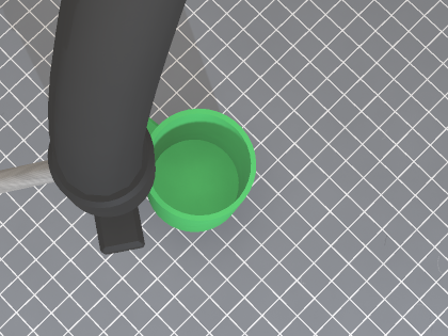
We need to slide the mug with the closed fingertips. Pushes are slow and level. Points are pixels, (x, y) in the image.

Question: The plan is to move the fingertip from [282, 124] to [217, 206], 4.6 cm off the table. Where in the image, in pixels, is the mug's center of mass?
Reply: [189, 170]

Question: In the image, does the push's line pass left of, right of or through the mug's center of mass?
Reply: Right of it

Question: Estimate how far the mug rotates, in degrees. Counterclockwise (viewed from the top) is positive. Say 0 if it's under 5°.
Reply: -46
